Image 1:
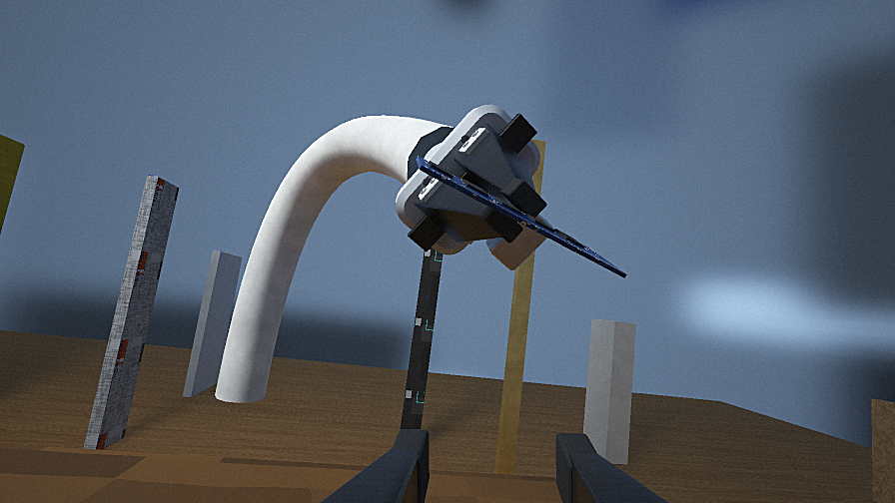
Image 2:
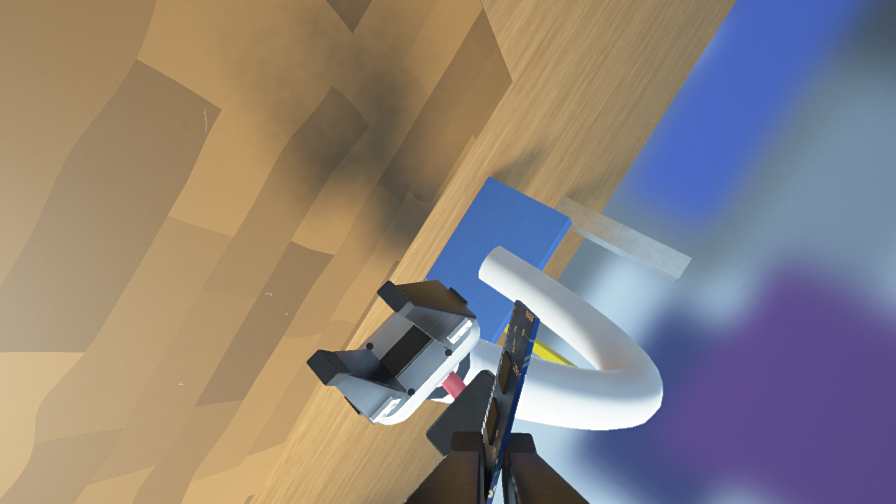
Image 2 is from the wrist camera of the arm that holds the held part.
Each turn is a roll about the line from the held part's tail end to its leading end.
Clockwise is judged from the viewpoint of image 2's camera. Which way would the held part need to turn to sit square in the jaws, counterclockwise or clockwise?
counterclockwise
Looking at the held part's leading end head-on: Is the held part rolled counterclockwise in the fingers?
yes
